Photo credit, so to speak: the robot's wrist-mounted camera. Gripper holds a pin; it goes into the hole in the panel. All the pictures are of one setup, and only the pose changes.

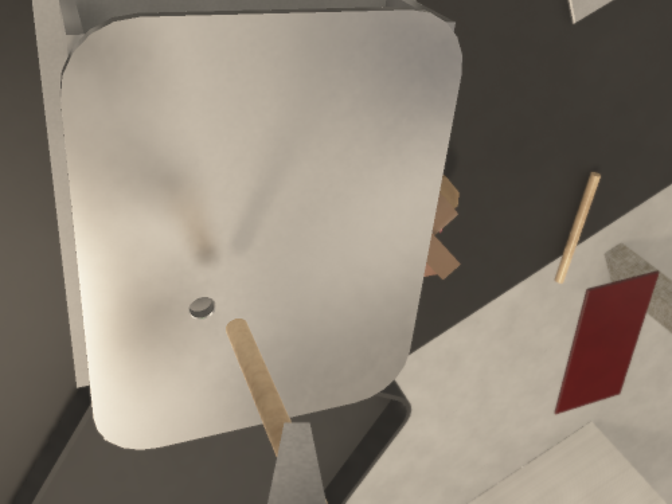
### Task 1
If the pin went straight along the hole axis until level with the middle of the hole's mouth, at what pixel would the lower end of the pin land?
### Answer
(220, 289)

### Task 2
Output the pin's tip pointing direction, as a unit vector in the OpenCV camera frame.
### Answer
[-0.35, -0.49, 0.79]

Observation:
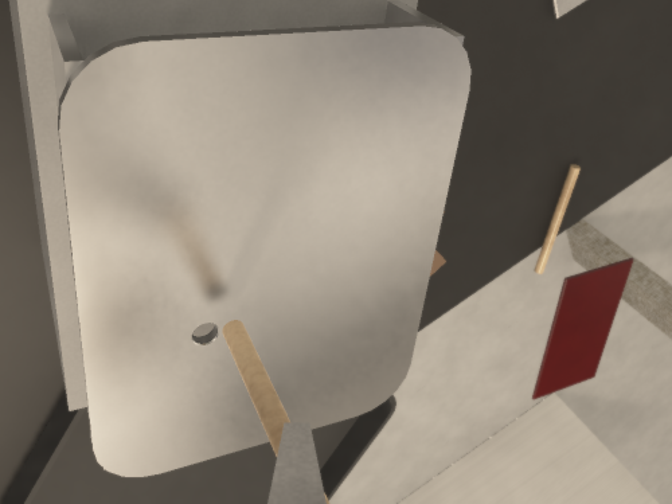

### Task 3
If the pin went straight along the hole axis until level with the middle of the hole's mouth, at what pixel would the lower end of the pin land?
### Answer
(223, 309)

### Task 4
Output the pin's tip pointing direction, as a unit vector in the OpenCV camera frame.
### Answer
[-0.37, -0.48, 0.79]

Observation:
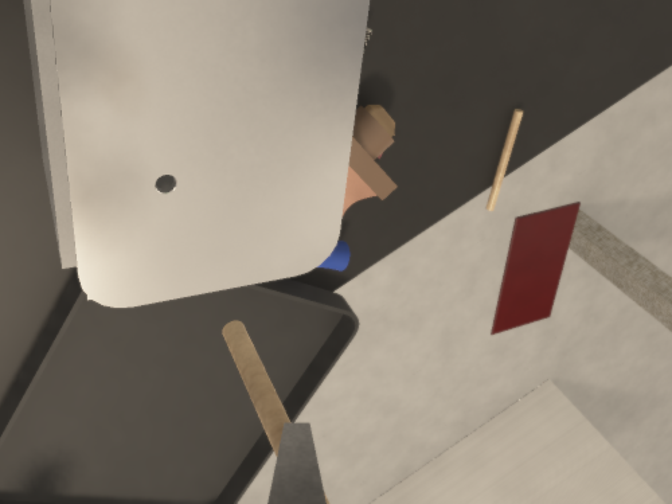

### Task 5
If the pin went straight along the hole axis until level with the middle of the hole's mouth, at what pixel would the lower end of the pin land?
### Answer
(166, 185)

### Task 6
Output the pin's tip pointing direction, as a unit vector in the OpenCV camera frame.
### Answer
[-0.37, -0.48, 0.79]

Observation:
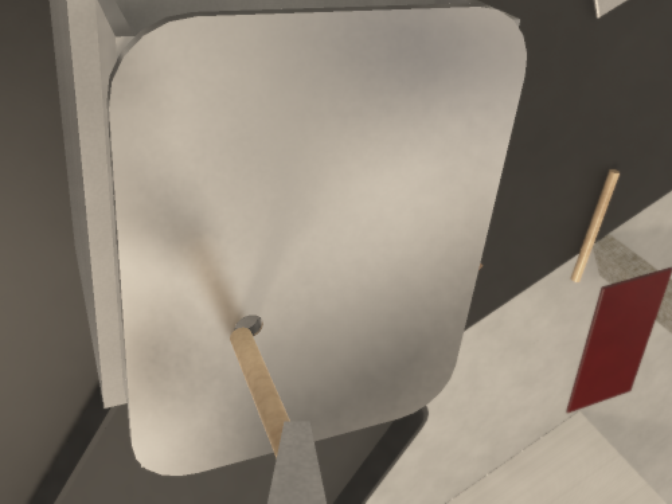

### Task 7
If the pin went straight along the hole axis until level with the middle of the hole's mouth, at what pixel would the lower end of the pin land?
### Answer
(240, 335)

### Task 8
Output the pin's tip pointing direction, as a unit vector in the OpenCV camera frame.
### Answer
[-0.33, -0.43, 0.84]

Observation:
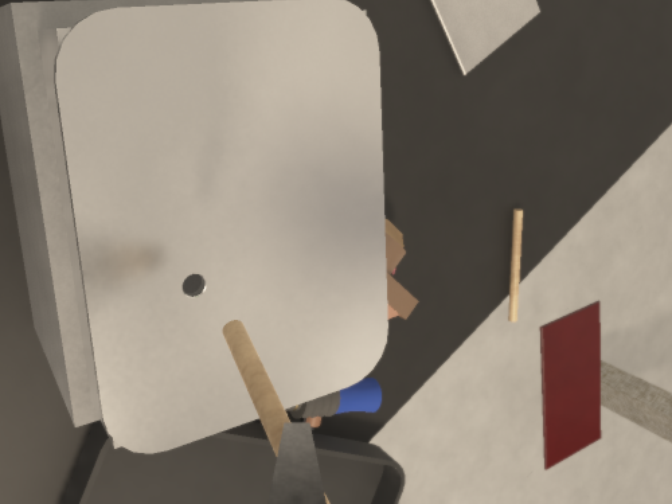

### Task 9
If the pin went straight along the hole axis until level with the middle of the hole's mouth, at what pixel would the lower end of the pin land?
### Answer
(187, 287)

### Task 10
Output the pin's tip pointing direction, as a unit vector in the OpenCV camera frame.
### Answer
[-0.37, -0.48, 0.79]

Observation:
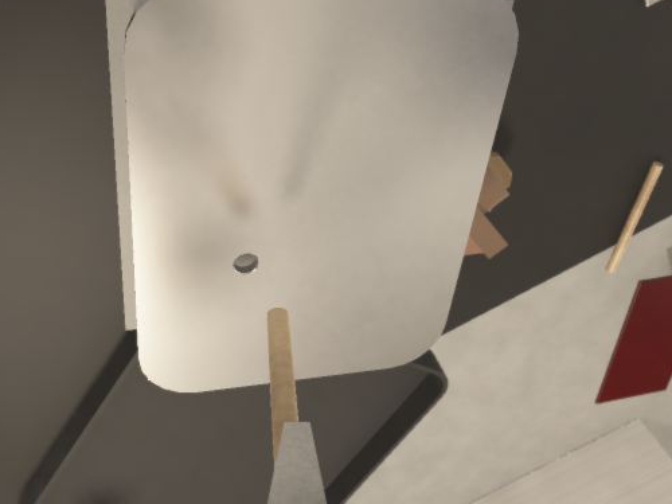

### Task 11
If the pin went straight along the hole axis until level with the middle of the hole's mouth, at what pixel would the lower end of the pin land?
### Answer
(259, 256)

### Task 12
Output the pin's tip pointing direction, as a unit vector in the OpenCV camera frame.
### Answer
[-0.07, -0.54, 0.84]
